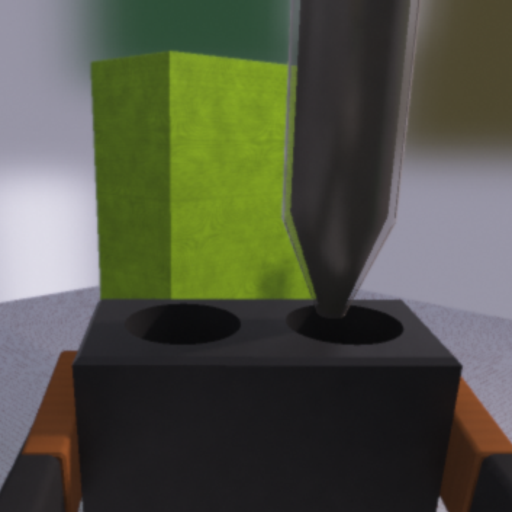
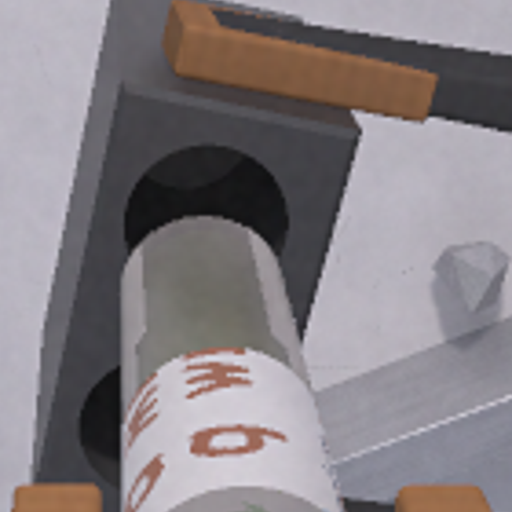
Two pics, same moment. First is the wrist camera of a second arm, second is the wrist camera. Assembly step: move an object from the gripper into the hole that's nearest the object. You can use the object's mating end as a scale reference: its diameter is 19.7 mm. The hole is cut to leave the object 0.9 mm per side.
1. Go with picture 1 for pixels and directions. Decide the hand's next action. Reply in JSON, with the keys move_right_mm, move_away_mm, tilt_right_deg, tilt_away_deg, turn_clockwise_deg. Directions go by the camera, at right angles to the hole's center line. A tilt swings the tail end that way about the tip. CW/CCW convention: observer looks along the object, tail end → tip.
{"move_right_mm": 2.5, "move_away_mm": -0.5, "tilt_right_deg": 1, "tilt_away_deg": 0, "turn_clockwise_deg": 0}
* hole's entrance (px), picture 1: (343, 322)
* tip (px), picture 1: (330, 313)
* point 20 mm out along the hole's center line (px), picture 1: (354, 214)
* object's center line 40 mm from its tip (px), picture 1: (348, 80)
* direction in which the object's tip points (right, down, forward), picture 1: [0.00, 0.92, 0.39]
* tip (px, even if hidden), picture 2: (194, 244)
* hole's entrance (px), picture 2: (205, 225)
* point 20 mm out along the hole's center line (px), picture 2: (215, 279)
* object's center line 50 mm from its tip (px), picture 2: (217, 410)
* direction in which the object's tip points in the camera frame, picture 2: [0.00, -0.47, 0.88]
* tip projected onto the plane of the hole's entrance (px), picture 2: (194, 240)
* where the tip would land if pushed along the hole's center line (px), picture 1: (330, 320)
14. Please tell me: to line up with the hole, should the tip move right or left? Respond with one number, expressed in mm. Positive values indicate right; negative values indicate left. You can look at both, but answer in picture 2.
+1.8
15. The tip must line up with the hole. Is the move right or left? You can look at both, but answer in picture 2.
right
